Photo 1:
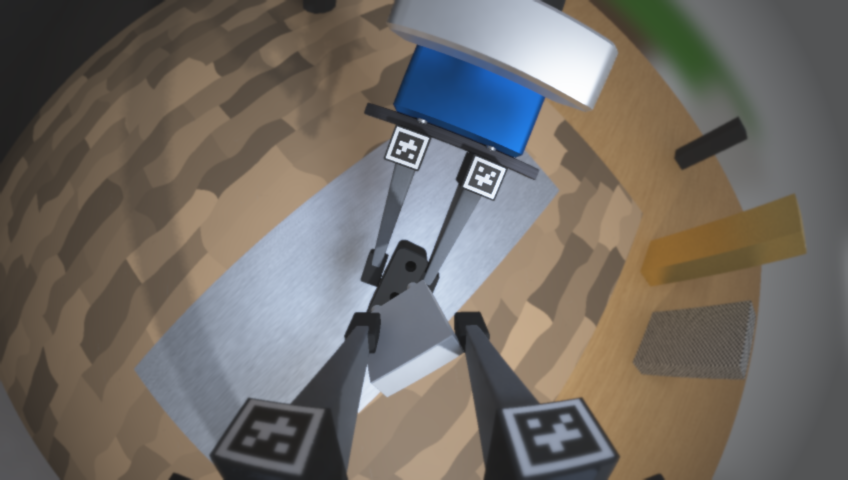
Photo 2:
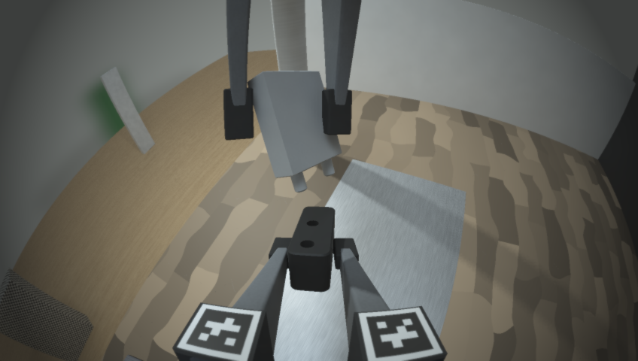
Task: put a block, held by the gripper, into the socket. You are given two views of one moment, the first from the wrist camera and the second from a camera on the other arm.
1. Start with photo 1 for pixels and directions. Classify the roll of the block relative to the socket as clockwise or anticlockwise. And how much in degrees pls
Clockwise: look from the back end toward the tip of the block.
33 degrees clockwise
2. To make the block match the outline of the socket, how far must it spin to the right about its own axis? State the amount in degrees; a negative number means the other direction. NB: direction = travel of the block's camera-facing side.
-33
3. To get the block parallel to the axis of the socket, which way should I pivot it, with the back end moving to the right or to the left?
left
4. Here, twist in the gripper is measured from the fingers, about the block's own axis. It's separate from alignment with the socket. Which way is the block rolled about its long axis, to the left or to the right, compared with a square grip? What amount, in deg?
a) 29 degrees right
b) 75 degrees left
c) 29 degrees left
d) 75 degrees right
c
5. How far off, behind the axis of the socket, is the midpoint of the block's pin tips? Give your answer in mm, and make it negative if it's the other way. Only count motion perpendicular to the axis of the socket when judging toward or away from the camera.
-0.7
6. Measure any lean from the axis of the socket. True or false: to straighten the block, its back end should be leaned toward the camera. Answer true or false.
true
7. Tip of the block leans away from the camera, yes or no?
No
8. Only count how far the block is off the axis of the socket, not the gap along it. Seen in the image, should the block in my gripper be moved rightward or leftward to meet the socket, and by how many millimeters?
Rightward, 2.9 mm
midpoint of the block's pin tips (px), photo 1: [394, 297]
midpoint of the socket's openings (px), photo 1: [402, 282]
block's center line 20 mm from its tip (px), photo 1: [403, 324]
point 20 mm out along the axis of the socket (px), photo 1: [400, 297]
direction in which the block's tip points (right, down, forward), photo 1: [-0.24, -0.38, 0.89]
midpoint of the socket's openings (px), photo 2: [310, 232]
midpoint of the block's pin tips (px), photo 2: [316, 182]
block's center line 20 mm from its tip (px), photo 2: [302, 134]
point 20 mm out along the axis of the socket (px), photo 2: [309, 190]
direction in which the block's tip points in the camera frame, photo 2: [0.27, 0.93, 0.24]
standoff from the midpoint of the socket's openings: 23.6 mm
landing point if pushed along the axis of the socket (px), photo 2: [316, 232]
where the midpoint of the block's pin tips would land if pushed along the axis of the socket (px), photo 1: [397, 280]
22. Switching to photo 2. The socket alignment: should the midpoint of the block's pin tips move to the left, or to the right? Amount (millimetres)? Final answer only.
3.0 mm left
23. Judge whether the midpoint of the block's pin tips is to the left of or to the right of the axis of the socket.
right
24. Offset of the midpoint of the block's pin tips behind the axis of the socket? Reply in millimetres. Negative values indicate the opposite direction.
-0.2
